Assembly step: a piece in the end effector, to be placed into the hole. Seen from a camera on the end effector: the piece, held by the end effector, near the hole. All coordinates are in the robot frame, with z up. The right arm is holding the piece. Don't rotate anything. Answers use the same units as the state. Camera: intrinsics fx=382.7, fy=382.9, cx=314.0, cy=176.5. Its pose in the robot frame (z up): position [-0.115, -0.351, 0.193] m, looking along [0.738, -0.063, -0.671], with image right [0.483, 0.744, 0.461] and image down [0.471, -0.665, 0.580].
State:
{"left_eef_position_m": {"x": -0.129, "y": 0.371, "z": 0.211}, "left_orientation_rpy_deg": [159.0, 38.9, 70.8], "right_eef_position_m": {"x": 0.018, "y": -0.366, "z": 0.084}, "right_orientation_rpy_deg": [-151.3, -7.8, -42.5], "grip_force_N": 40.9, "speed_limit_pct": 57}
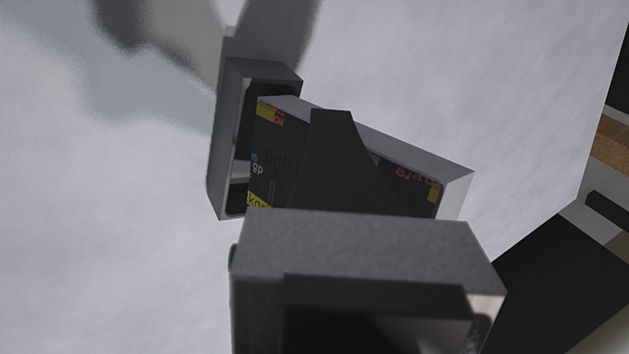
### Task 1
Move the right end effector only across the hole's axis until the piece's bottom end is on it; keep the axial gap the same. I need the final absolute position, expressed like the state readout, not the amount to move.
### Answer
{"x": 0.018, "y": -0.365, "z": 0.084}
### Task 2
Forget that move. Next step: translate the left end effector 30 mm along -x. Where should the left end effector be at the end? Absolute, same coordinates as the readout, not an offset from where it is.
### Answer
{"x": -0.159, "y": 0.371, "z": 0.211}
